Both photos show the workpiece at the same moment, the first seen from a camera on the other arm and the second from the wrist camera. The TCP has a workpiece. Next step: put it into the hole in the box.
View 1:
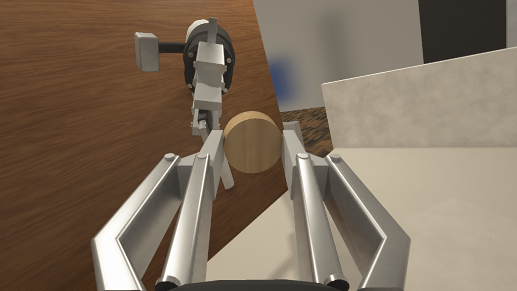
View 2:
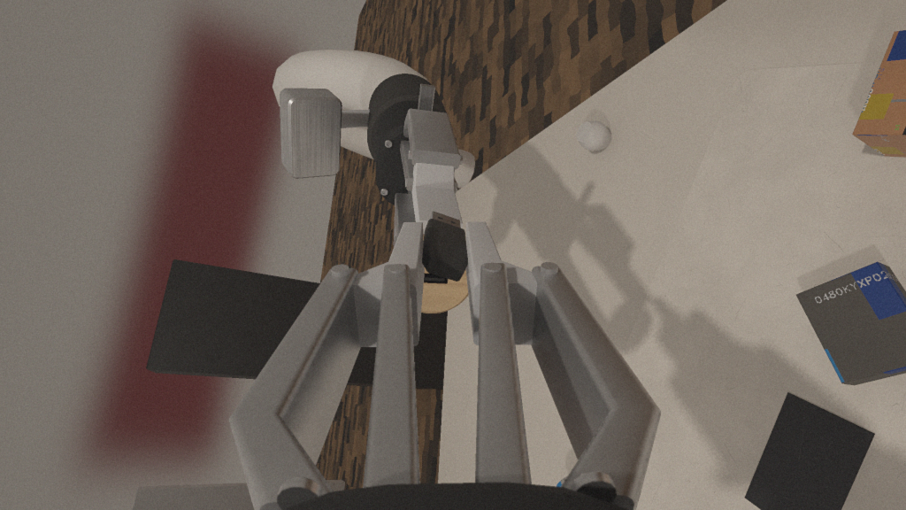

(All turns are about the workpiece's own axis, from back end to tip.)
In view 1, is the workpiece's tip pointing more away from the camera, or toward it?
Toward
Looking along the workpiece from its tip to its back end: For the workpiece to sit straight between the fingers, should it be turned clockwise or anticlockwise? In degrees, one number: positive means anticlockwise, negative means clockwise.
-20
